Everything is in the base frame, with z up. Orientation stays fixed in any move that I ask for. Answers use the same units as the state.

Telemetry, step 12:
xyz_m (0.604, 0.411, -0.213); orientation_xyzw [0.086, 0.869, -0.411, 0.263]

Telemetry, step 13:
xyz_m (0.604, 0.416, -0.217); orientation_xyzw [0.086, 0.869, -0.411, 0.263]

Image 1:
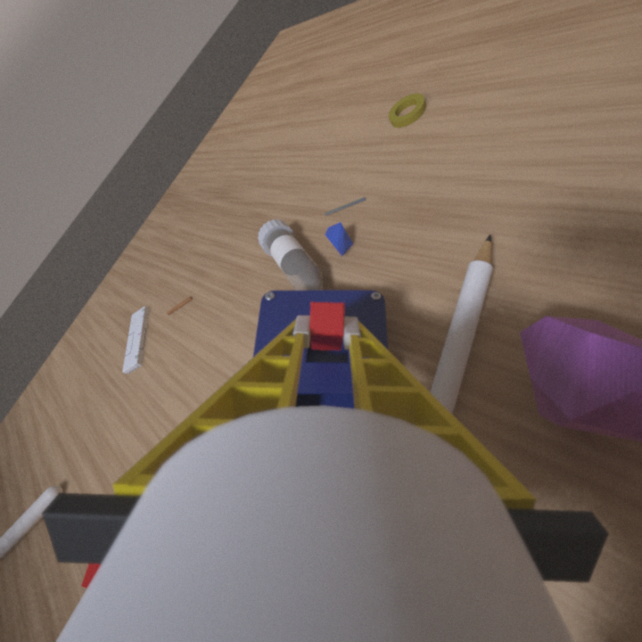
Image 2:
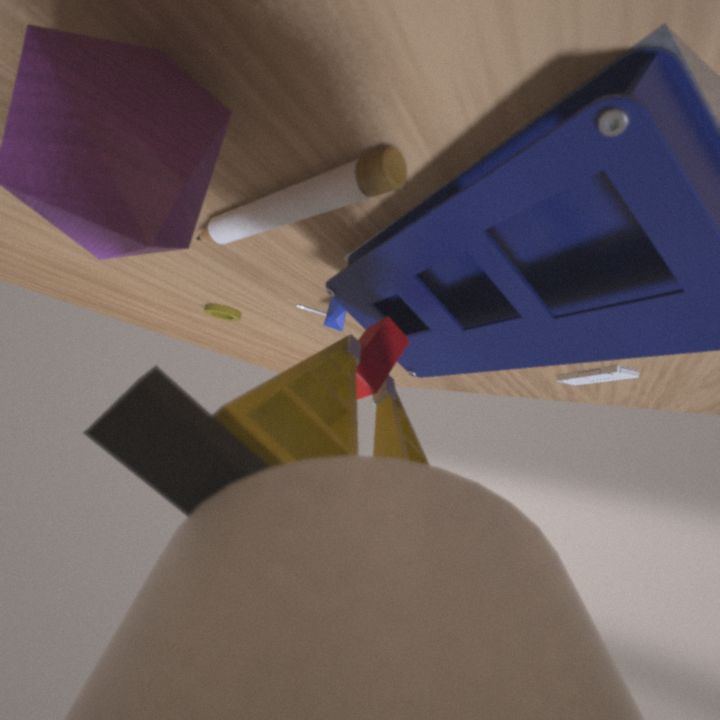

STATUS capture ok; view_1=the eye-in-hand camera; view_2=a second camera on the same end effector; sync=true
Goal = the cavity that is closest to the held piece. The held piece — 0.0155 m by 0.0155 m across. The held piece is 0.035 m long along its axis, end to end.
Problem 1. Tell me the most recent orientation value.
[0.086, 0.869, -0.411, 0.263]
